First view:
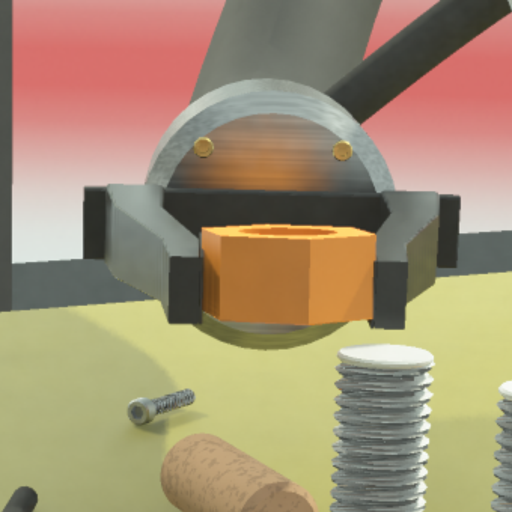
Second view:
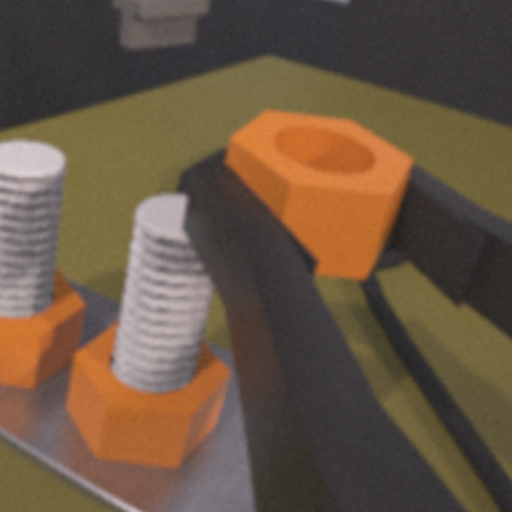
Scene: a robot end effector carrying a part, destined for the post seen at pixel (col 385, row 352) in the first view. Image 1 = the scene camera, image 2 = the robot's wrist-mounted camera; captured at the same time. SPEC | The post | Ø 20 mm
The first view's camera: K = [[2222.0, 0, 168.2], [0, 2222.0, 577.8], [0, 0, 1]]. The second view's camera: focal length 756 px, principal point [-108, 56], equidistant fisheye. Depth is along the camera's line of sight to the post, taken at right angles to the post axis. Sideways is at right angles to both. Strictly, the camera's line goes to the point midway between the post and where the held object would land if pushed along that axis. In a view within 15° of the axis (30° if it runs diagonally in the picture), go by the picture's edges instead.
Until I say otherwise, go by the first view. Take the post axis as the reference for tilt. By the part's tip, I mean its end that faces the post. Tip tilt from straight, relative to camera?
3° toward the camera.

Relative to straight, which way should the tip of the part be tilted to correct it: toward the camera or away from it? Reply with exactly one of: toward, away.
away

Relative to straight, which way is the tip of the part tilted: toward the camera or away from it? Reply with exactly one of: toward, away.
toward

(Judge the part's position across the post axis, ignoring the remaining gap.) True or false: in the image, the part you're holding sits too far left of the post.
True

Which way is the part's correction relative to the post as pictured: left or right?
Right

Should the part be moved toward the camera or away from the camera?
toward the camera

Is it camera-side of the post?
No.
